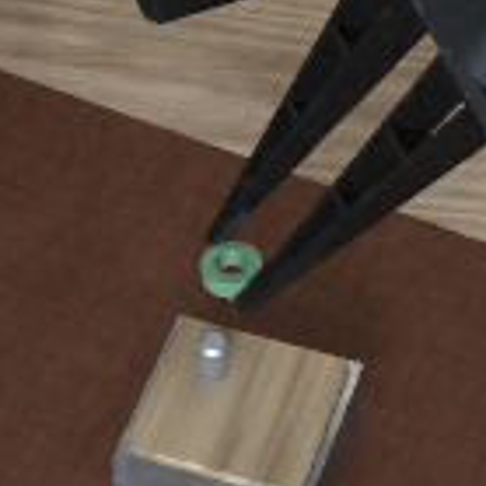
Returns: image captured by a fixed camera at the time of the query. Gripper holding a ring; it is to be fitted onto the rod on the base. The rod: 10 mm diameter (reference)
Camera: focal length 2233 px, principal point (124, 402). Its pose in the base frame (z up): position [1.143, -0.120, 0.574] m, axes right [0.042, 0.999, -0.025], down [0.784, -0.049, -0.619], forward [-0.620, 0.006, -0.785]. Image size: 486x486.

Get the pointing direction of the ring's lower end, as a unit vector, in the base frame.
[0.08, 0.02, -1.00]
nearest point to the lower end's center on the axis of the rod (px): (213, 337)
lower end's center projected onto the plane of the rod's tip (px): (231, 281)

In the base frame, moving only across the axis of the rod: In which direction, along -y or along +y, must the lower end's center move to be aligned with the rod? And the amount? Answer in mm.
-y, 7 mm

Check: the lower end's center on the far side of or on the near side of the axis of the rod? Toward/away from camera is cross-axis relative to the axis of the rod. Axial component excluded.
far side

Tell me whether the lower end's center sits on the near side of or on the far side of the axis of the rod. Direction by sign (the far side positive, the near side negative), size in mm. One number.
+24

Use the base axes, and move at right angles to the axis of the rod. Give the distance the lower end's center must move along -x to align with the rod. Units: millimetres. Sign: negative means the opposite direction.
-24
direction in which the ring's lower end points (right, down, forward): [0.05, 0.67, 0.74]

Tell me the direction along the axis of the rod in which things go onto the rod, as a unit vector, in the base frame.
[0.00, 0.00, -1.00]
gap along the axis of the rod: 2 mm
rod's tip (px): (213, 341)

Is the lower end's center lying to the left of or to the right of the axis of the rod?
right
